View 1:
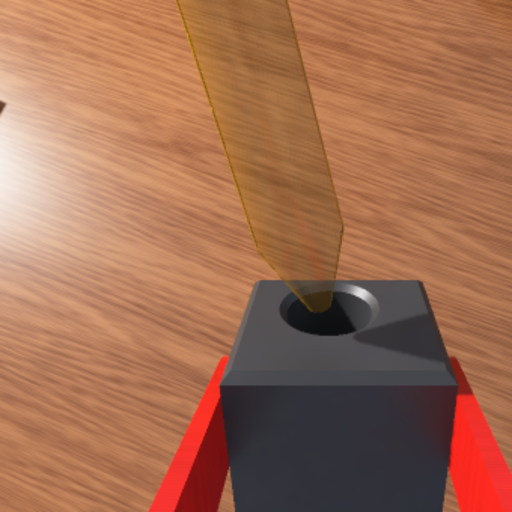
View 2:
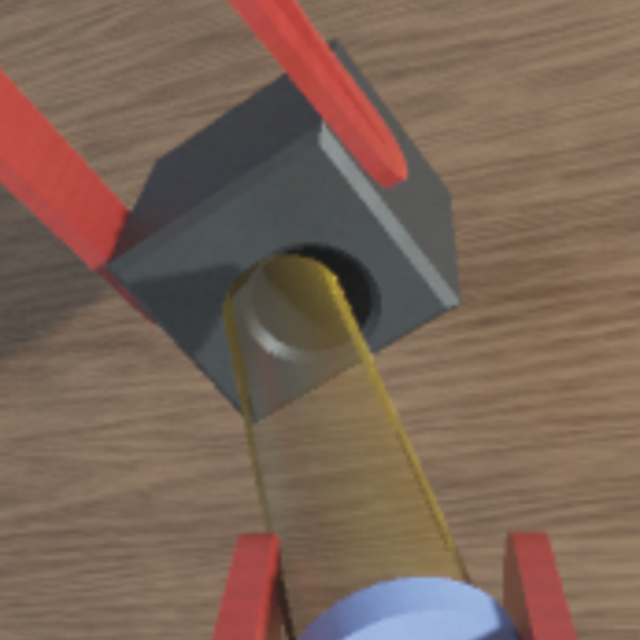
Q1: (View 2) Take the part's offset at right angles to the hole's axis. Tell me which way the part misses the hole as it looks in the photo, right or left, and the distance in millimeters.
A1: Left, 9.1 millimeters
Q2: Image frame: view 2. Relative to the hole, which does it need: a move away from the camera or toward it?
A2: away
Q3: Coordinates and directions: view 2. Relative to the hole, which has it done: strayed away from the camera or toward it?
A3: toward
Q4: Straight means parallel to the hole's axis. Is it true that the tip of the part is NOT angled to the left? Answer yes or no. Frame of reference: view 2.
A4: no
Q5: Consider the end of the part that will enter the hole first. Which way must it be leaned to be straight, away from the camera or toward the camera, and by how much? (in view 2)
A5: Toward the camera, 8°
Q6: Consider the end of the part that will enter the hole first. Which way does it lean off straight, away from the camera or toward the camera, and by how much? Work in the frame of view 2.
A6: Away from the camera, 8°
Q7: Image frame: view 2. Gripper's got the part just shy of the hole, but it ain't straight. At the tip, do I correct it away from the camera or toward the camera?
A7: Toward
